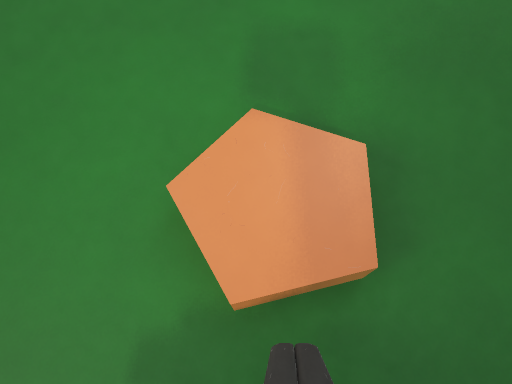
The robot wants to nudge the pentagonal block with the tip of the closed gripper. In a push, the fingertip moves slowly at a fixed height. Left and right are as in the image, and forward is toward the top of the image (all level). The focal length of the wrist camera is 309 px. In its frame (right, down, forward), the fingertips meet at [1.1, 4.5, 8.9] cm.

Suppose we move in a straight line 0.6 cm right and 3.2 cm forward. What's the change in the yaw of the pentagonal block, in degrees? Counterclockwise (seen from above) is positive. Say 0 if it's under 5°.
7

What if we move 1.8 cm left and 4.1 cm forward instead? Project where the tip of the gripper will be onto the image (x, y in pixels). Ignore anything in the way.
[234, 218]

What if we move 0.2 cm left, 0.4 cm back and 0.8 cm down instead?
[286, 365]

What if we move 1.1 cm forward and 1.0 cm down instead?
[288, 313]
